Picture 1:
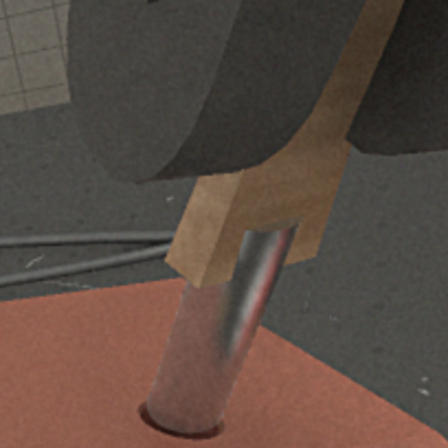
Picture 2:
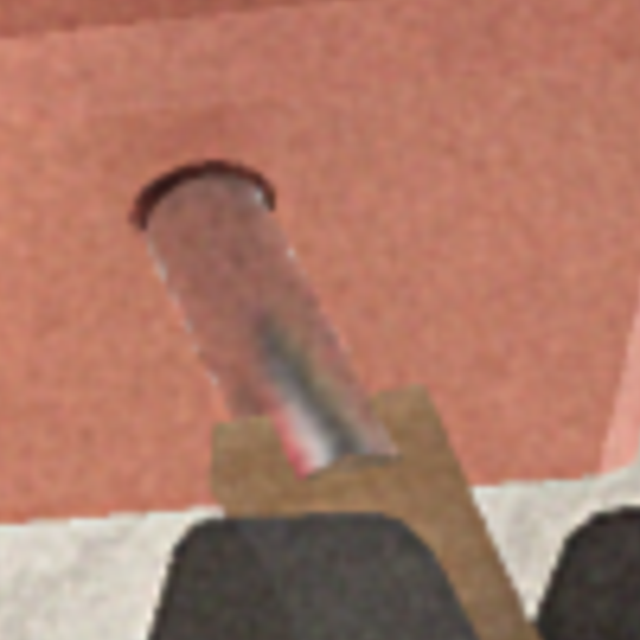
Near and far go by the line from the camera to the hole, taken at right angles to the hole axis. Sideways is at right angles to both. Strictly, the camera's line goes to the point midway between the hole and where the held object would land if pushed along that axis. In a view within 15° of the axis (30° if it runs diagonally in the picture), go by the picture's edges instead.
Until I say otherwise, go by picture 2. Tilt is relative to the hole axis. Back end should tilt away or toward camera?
away
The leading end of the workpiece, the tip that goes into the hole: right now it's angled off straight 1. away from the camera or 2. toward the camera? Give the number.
1
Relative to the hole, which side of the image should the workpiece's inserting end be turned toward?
Right
